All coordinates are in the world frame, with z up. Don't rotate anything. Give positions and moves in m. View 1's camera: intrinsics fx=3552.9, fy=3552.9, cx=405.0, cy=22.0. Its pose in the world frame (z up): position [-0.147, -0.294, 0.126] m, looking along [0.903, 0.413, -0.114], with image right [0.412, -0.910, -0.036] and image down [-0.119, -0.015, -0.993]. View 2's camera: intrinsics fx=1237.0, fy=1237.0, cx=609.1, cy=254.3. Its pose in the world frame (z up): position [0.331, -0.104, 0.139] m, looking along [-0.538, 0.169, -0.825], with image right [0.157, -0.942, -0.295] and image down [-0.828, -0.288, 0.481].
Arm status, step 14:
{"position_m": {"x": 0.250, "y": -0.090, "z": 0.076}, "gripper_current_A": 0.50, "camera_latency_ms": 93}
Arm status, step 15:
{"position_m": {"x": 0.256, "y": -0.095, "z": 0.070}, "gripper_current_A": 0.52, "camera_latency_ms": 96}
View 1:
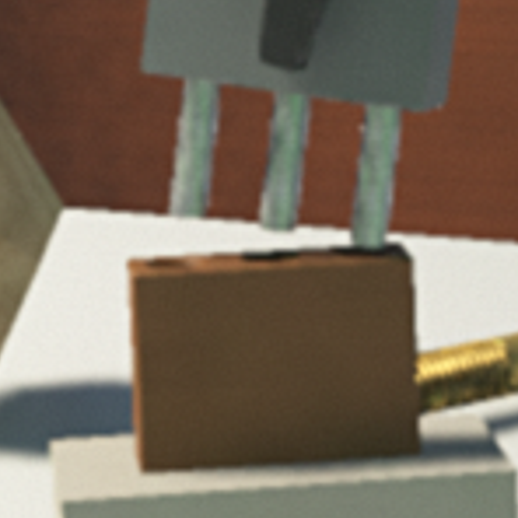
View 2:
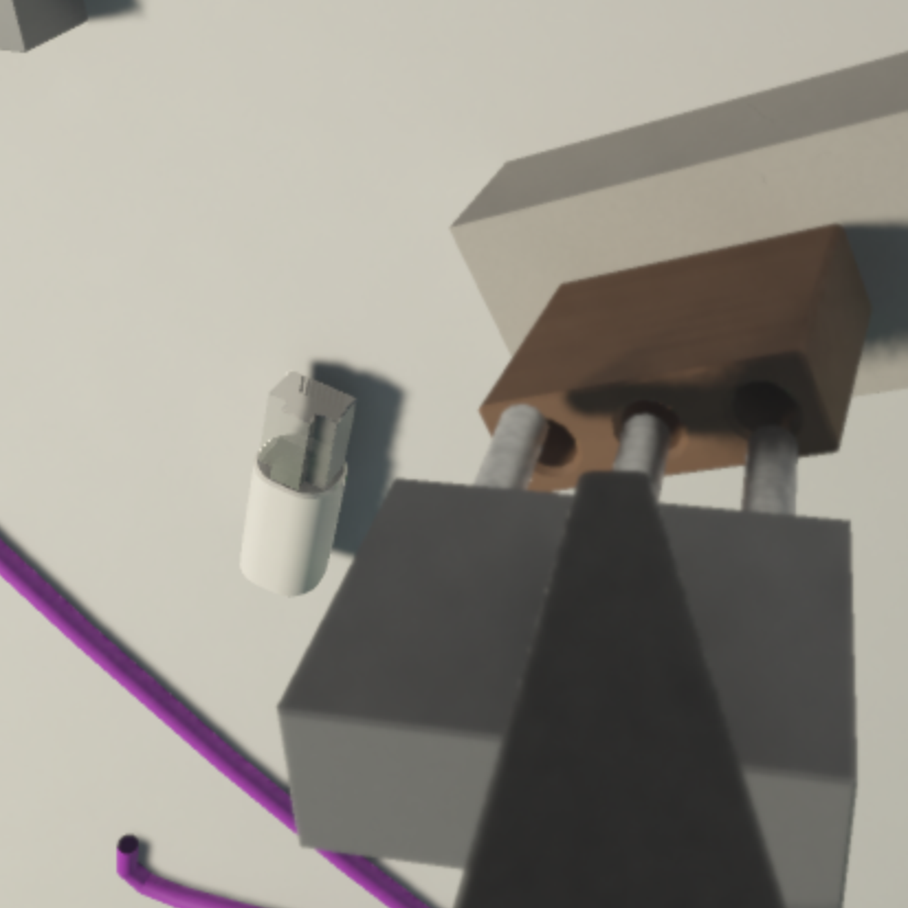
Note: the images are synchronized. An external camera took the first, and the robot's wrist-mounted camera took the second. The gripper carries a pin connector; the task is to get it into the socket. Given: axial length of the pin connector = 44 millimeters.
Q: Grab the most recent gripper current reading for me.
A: 0.52 A
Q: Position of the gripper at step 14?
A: {"x": 0.250, "y": -0.090, "z": 0.076}
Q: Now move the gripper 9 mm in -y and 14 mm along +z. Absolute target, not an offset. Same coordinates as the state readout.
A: {"x": 0.256, "y": -0.104, "z": 0.084}
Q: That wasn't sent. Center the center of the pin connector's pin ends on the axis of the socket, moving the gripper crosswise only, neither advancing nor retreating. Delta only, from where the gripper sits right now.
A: {"x": -0.002, "y": 0.000, "z": 0.000}
